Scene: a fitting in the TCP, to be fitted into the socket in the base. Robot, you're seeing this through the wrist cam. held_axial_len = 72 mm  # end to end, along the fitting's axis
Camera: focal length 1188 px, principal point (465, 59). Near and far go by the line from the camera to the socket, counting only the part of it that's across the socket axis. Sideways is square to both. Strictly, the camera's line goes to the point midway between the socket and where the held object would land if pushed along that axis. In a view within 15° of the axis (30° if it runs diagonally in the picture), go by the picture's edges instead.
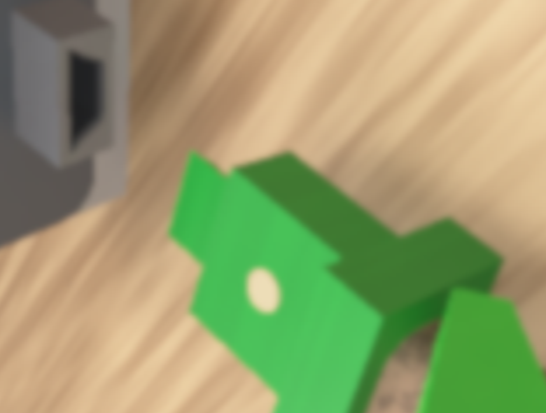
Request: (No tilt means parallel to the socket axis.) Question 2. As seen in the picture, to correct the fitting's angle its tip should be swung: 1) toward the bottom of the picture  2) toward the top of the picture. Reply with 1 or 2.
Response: 1
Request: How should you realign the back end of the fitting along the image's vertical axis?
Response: Tilt it up
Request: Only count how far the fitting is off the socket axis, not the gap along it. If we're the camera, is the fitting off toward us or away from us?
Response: away from us
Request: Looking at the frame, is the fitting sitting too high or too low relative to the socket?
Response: Too low
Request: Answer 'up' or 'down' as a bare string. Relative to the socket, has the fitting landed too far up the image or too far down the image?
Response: down
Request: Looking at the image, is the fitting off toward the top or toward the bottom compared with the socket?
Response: It's off toward the bottom of the image.
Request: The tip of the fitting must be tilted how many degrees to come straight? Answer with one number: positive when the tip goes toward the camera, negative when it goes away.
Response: -4°
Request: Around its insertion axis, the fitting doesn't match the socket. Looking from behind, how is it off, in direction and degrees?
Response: Clockwise by 9°
